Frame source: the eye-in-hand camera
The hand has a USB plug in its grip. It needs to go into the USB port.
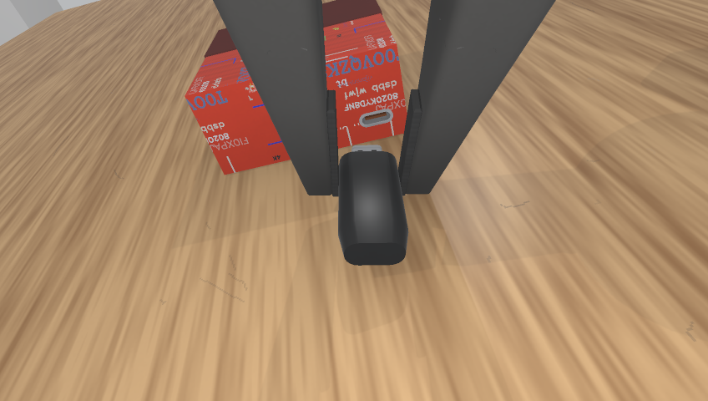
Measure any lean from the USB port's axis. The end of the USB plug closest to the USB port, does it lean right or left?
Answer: It leans right.

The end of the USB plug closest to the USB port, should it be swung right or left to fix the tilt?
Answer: It should be swung left.

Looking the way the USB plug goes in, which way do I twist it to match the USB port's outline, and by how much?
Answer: Counterclockwise, 12°

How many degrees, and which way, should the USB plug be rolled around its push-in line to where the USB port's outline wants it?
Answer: 12° counterclockwise.

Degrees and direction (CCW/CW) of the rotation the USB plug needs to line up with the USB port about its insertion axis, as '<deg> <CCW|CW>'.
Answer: 12 CCW

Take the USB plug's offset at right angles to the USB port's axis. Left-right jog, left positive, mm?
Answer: -4.8 mm

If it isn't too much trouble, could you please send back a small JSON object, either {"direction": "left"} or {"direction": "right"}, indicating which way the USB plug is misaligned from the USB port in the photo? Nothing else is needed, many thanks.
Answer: {"direction": "left"}

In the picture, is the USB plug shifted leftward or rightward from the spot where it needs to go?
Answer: It's shifted leftward.
